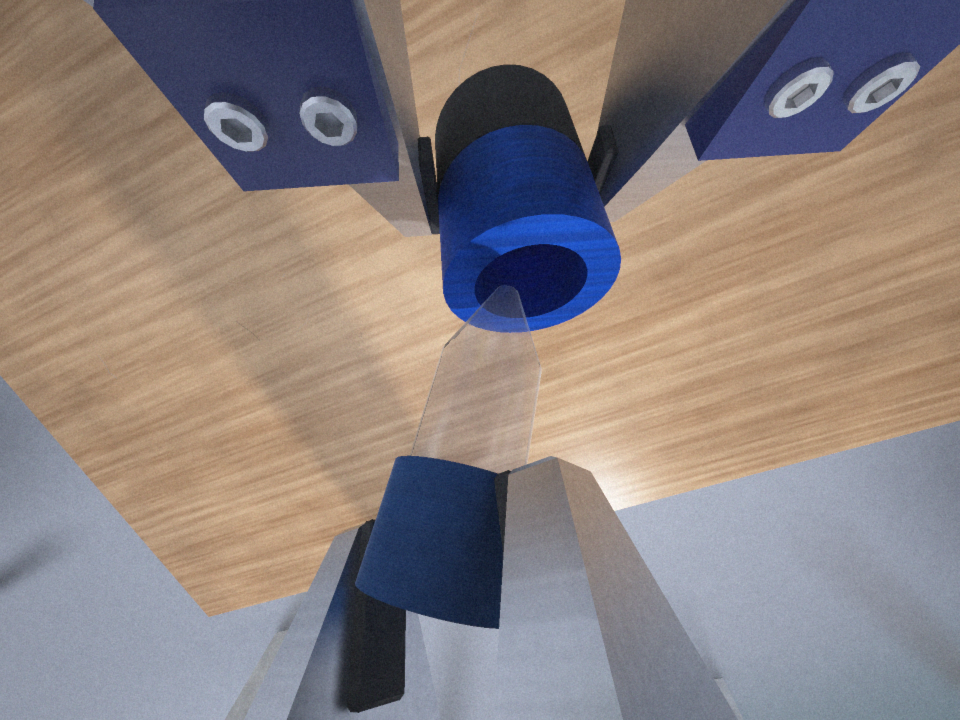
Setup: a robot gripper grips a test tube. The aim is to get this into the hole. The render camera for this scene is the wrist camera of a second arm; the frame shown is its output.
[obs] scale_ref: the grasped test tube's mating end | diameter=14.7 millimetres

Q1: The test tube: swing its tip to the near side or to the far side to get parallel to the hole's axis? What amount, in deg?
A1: 4° to the near side

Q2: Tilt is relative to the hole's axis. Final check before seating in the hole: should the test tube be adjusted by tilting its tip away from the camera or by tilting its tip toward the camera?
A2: It should be adjusted by tilting its tip 4° toward the camera.

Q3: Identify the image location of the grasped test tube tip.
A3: [507, 292]

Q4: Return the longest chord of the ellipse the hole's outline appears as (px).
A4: 115

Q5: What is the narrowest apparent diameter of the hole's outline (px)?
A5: 70

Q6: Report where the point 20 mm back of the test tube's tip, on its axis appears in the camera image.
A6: [480, 406]

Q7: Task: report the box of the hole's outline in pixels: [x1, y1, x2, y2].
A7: [474, 244, 587, 318]

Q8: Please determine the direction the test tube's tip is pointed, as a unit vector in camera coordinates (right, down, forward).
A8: [0.21, -0.86, 0.45]

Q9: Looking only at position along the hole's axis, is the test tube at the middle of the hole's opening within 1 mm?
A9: yes

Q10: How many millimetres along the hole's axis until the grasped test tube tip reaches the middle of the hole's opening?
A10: 1 mm

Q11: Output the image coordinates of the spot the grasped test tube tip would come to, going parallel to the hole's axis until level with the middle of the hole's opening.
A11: [506, 289]

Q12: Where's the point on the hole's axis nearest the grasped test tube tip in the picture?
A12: [531, 289]
